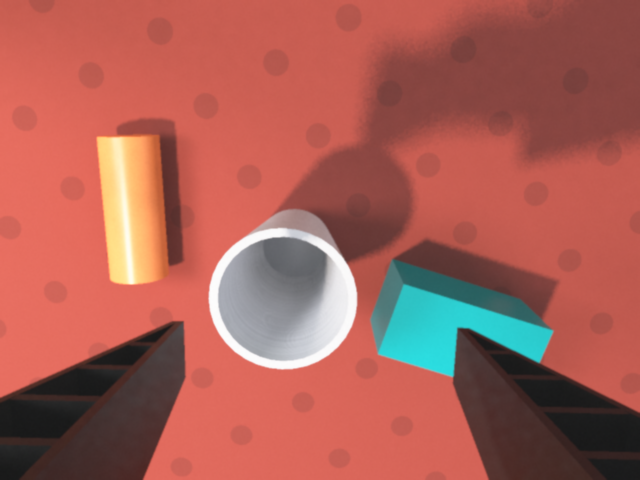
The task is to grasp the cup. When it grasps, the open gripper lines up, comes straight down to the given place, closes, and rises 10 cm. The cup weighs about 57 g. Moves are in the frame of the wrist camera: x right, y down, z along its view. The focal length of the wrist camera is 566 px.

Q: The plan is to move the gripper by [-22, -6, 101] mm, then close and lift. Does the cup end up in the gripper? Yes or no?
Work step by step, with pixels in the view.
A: Open fingertips: [189, 295] and [358, 299]
Their height above the table: 81 mm
Way in: clear.
The fingers overlap it by 23 mm from their tips.
Width at the pads: 63 mm
Once gripped, the pads press on it head-on.
Weight: about 57 g
Center of mass: [289, 267], 7 mm horizontally from the middle of where it's gripped
The pads can hold that.
Answer: Yes

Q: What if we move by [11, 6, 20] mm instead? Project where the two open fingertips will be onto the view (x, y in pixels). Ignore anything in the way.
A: [232, 356] and [473, 362]

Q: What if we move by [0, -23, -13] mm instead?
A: [173, 273] and [465, 280]

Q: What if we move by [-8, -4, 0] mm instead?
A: [158, 334] and [428, 340]

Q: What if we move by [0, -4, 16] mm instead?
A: [196, 328] and [443, 334]
